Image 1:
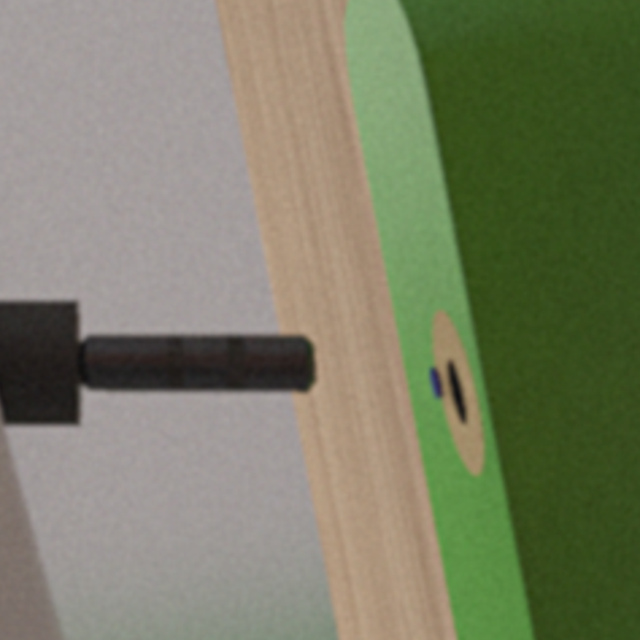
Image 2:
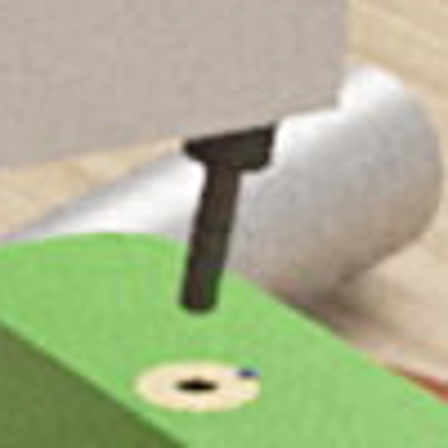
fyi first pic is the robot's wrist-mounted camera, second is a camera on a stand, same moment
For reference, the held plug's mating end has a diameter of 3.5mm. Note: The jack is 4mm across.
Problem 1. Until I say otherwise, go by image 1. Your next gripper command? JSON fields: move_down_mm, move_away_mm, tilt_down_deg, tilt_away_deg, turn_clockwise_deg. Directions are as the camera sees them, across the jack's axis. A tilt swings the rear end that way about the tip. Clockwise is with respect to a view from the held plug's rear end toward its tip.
{"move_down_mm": 2.9, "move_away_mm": 2.9, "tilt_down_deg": 9, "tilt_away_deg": -3, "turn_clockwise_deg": 0}
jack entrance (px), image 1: (457, 391)
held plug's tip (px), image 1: (315, 363)
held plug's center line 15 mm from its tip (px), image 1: (63, 362)
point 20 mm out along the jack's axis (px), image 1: (130, 443)
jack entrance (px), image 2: (196, 386)
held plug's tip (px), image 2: (195, 309)
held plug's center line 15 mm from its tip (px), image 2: (229, 142)
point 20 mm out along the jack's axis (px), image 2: (207, 157)
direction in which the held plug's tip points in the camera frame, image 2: [-0.08, 0.78, 0.62]
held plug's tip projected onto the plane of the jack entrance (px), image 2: (191, 405)
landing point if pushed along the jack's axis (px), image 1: (456, 341)
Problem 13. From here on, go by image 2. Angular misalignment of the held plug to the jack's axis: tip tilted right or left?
left
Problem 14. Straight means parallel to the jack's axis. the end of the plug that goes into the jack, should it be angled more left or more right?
right
